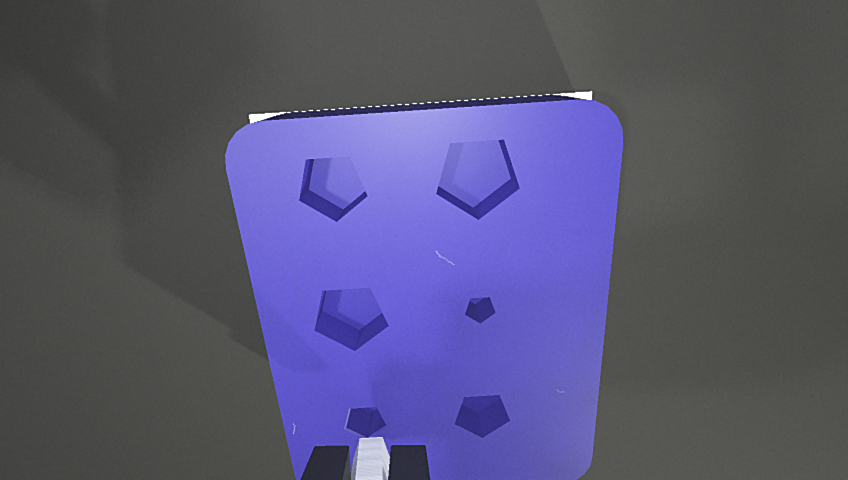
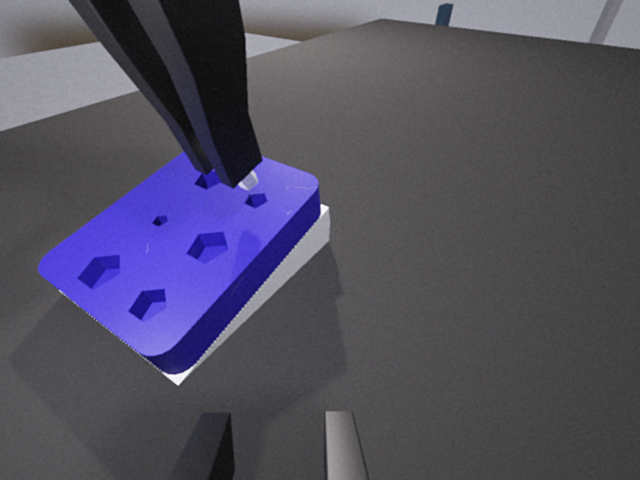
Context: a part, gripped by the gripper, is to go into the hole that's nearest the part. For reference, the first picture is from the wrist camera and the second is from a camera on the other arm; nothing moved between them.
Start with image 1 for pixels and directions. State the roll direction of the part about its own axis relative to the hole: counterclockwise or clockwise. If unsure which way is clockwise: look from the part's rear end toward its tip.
clockwise
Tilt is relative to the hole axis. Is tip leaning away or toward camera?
away
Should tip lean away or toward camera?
toward
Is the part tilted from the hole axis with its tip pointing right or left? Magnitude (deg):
left, 2°
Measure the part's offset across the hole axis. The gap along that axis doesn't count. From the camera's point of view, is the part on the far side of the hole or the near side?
The far side
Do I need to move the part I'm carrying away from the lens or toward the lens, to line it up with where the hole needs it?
I need to move it toward the lens.
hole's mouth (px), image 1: (364, 422)
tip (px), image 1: (371, 452)
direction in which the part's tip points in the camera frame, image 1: [-0.09, -0.04, 1.00]
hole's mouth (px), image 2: (256, 199)
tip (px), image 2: (249, 182)
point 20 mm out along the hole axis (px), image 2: (246, 167)
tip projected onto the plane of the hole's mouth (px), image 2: (254, 196)
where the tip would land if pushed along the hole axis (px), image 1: (374, 425)
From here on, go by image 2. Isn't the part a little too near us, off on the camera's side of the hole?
No
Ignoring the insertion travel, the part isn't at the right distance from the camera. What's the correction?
Bring it closer to the camera.
